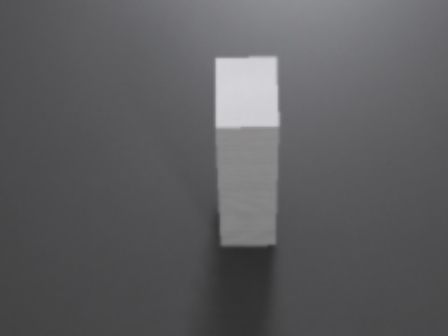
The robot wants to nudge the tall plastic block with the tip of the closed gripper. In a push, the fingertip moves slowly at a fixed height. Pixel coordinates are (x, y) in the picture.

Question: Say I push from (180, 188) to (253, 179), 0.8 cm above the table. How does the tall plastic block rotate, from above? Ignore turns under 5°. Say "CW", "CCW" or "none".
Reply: CW
